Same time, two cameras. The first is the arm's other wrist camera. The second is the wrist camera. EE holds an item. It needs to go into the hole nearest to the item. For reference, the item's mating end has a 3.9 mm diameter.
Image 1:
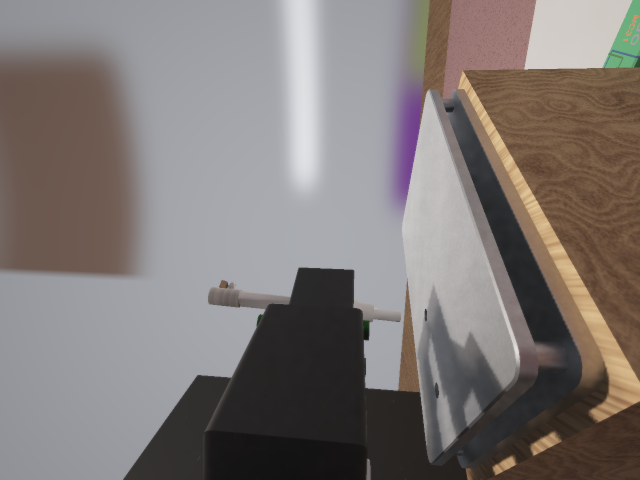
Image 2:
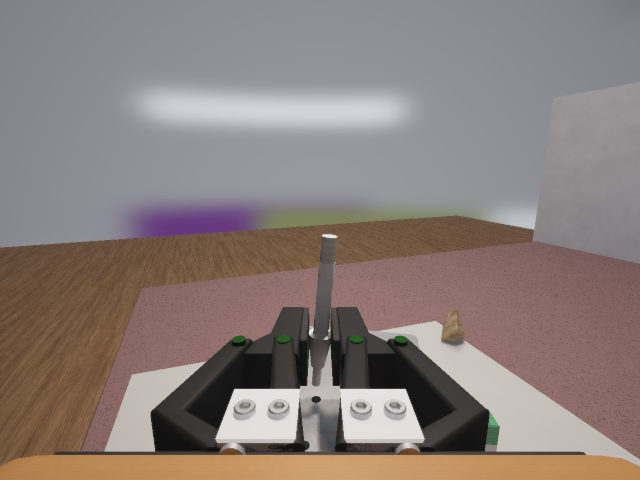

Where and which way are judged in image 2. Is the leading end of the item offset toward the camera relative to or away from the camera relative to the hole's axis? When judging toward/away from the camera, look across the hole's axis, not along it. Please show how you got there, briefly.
Image 2: tip at x=315, y=383, hole at x=316, y=399
Image 1: tip at x=400, y=316, hole at x=425, y=315
Let g be the gap along the axis, d the offset away from image 2's camera, and s the offset to the right in image 2
s ≈ 0.0 mm
In image 2 it looks 6.3 mm out along the axis: 0.78 g + 0.63 d = 6.3
In image 1 it looks 0.9 mm across the axis (down is positive): -0.74 d - 0.67 s = 0.9
Solving: g = 9.1 mm, d = -1.2 mm
=> Toward
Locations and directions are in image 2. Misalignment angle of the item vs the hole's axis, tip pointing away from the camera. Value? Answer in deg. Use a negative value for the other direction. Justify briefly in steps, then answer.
Tip at x=315, y=383
50 mm back along its center line: x=325, y=278
If it were straight, that would be at x=315, y=278
The difference has a component of 0.1 px toward the camera
At about 0.81 px/mm, that's 0.1 / 0.81 = 0.1 mm
Its back end leans asin(0.1 / 50) = 0° that way
=> 0
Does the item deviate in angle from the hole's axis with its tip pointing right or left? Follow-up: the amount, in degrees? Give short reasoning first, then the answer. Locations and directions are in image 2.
Tip at x=315, y=383
50 mm back along its center line: x=325, y=278
If it were straight, that would be at x=315, y=278
The difference has a component of 10.1 px right
At about 2.4 px/mm, that's 10.1 / 2.4 = 4.2 mm
Its back end leans asin(4.2 / 50) = 5° that way, so its tip points left
=> Left, 5°
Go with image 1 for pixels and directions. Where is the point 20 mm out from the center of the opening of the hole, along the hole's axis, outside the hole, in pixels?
x=368, y=312
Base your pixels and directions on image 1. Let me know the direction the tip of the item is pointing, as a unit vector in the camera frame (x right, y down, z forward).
[0.99, 0.10, -0.05]
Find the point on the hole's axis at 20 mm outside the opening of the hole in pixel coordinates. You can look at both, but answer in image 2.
x=316, y=360
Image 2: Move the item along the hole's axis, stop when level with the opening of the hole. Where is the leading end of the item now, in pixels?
x=316, y=401
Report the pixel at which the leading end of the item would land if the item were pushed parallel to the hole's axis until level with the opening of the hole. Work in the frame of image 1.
x=426, y=317
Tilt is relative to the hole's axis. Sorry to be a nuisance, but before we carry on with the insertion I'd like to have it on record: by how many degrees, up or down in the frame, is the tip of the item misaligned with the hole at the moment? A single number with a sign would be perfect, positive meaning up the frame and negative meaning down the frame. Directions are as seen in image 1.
-3°
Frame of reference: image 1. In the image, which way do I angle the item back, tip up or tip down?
Tip up
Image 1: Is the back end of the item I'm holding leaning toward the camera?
Yes.
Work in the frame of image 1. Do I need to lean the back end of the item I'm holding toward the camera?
No.
